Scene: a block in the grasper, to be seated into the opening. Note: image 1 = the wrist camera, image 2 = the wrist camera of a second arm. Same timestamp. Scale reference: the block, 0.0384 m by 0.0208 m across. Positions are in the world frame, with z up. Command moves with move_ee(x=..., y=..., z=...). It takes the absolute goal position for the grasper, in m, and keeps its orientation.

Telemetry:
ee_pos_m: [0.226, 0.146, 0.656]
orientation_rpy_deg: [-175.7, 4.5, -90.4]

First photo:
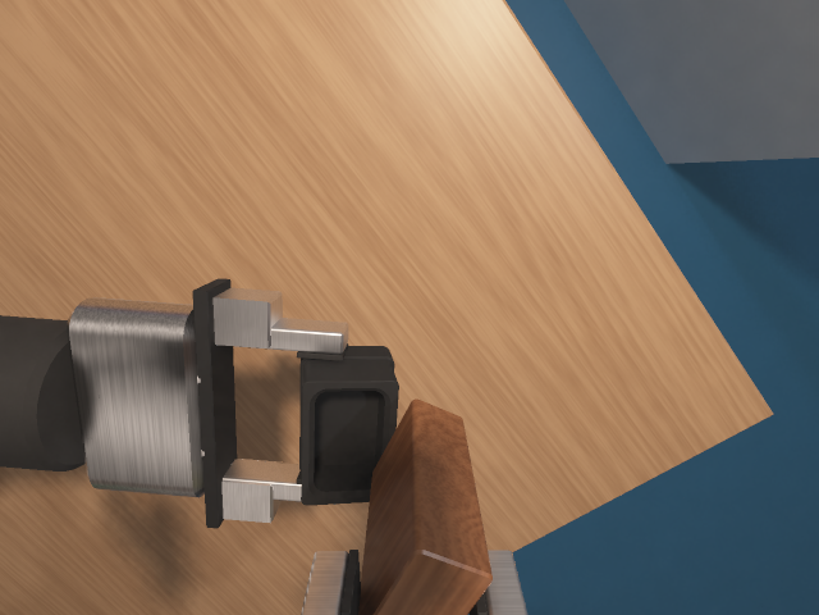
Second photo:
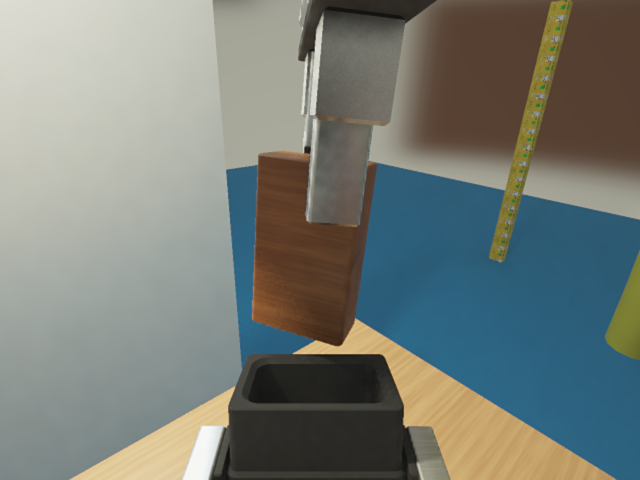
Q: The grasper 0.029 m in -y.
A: move_ee(x=0.226, y=0.117, z=0.656)
